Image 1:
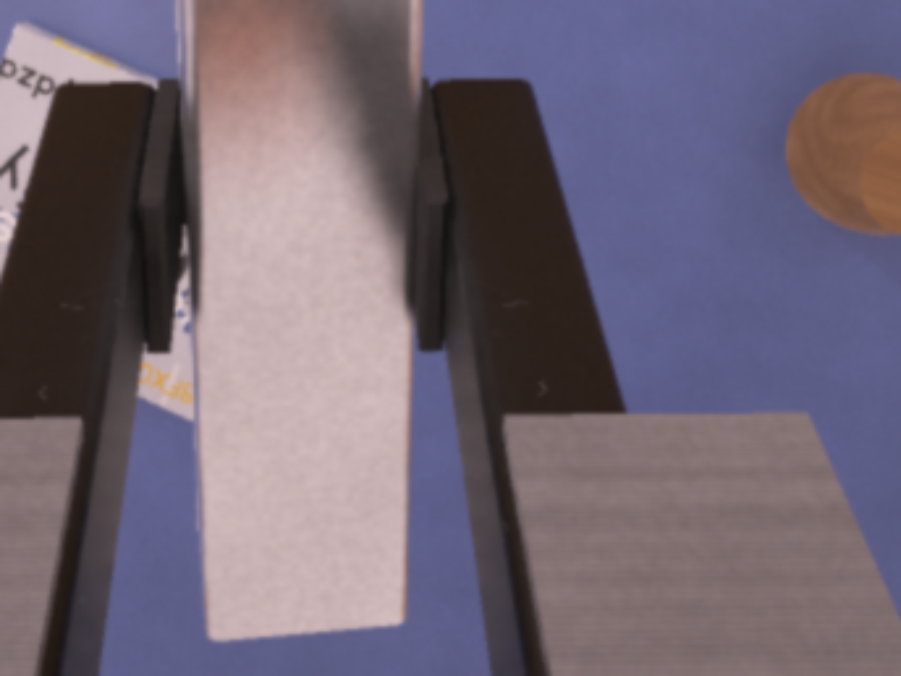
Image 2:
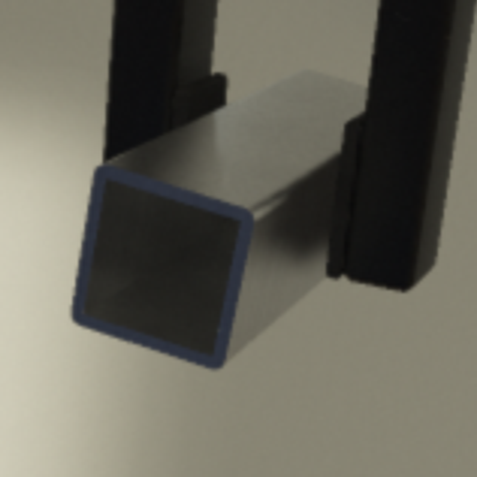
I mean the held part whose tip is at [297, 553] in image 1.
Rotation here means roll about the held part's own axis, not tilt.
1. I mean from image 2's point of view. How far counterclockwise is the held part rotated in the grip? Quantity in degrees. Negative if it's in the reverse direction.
-6
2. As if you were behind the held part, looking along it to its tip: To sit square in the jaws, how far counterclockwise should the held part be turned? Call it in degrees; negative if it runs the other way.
-6
